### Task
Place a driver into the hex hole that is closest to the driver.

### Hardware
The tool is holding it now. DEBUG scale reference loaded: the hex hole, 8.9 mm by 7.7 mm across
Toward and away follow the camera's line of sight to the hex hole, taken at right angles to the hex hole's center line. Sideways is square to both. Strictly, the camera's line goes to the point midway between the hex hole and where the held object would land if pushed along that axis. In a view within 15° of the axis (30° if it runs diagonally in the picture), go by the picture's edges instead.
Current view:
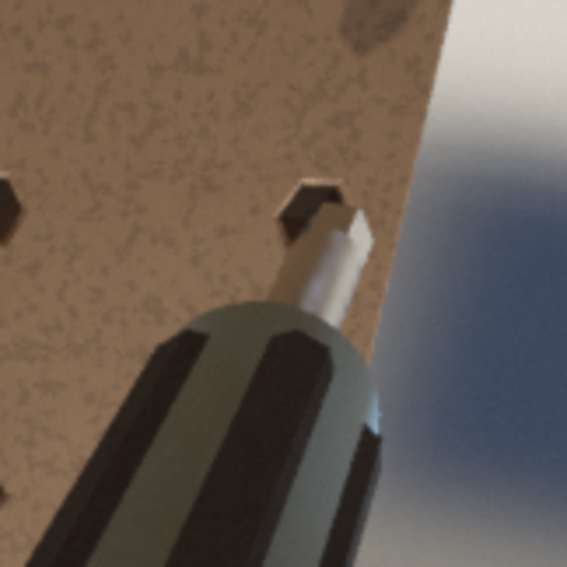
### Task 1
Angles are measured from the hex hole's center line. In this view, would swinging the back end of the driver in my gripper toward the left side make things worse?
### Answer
Yes

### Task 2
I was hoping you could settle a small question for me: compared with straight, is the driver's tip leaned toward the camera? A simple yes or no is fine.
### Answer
No

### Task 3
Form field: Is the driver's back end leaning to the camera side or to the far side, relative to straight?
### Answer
The back end leans 13.2° to the camera side.

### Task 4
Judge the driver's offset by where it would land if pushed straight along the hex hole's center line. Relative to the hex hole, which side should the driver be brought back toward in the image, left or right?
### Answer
Left

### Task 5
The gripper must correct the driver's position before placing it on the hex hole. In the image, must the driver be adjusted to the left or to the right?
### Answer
To the left

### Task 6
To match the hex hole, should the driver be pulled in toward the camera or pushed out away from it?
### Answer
Pushed out
